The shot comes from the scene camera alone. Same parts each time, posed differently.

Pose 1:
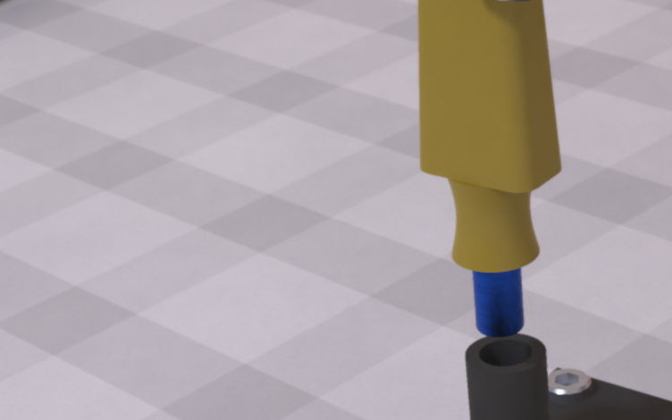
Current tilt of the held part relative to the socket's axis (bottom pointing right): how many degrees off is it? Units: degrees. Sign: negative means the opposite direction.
0
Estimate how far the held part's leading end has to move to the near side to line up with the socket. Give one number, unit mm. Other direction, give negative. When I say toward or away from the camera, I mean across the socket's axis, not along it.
-4.4
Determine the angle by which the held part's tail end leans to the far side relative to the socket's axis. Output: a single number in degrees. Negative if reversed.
0
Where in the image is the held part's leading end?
(500, 326)
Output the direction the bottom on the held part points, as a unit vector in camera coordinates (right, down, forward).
[0.08, 0.89, 0.45]

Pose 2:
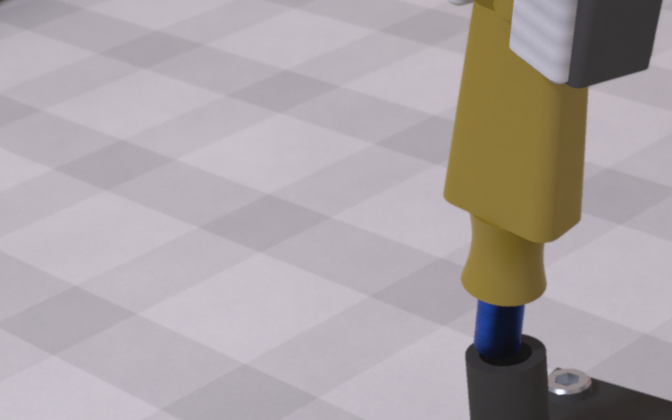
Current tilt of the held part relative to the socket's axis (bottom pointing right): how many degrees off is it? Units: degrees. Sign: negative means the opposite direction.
-8
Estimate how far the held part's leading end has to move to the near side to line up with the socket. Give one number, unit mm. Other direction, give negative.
+0.7
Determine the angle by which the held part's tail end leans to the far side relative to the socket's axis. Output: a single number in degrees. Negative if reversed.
-9
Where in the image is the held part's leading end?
(496, 345)
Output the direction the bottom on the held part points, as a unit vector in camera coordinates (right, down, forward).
[-0.06, 0.82, 0.58]

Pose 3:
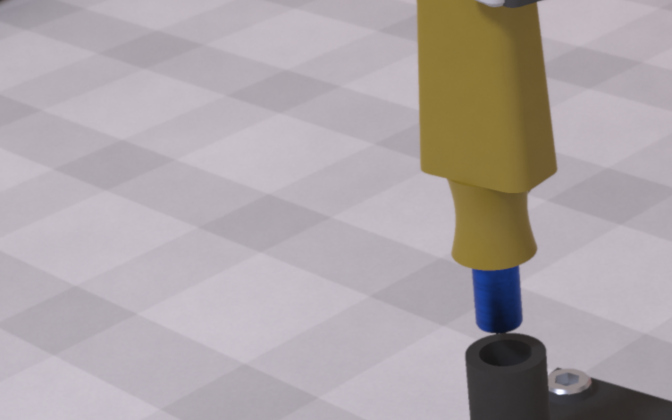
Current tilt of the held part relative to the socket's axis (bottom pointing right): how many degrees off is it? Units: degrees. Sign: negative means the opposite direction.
0
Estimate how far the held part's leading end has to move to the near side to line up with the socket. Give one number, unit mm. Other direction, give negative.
+1.1
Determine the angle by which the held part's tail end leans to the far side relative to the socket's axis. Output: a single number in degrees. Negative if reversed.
0
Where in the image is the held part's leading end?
(499, 322)
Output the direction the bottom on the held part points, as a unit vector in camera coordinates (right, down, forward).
[0.08, 0.89, 0.45]

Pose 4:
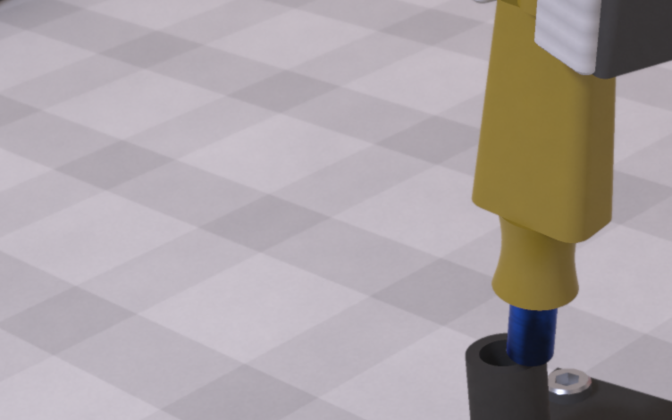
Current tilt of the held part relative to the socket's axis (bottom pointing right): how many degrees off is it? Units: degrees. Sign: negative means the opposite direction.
-7
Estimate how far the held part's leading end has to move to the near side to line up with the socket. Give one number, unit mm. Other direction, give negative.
-2.6
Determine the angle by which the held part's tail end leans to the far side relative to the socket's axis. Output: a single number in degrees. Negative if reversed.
-6
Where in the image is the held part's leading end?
(530, 353)
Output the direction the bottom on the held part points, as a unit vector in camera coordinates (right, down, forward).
[-0.03, 0.84, 0.55]

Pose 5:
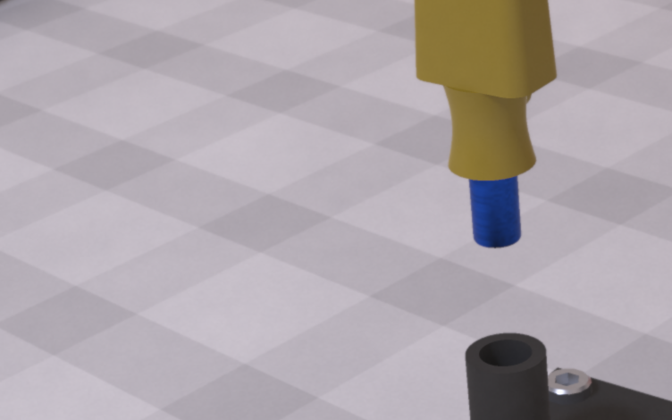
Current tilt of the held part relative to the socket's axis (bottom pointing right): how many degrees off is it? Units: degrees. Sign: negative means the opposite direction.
0
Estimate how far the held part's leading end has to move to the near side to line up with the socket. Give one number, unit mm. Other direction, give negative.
0.0
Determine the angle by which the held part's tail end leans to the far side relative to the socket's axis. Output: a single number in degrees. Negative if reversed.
0
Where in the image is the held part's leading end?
(497, 237)
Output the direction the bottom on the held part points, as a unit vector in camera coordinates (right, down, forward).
[0.08, 0.89, 0.45]

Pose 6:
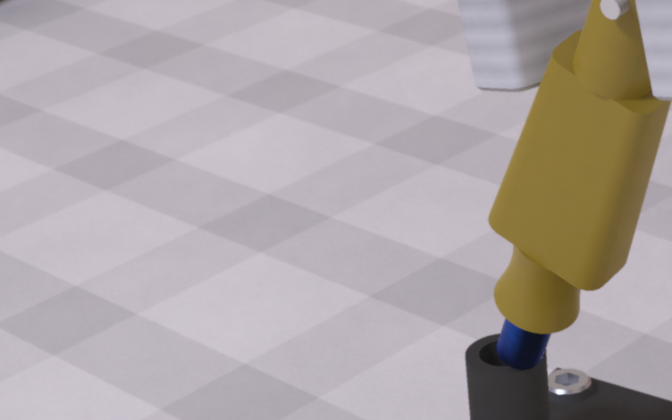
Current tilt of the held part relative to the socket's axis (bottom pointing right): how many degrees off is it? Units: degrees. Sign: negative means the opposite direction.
-14
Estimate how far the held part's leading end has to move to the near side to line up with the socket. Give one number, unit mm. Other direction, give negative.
-2.3
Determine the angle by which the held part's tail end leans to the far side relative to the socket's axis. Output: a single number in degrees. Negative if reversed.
-21
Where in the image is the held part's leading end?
(519, 352)
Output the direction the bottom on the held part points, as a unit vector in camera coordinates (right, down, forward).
[-0.17, 0.66, 0.73]

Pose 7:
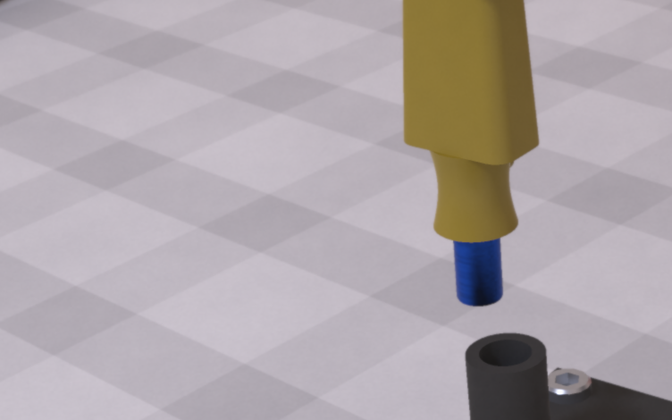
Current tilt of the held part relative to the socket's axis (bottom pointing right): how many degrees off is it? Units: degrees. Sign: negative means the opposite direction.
-1
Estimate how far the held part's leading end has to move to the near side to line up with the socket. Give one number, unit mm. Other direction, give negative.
+4.2
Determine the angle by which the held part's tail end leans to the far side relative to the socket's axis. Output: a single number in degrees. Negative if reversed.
+1
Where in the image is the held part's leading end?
(480, 296)
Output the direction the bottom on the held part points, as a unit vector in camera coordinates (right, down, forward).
[0.07, 0.90, 0.44]
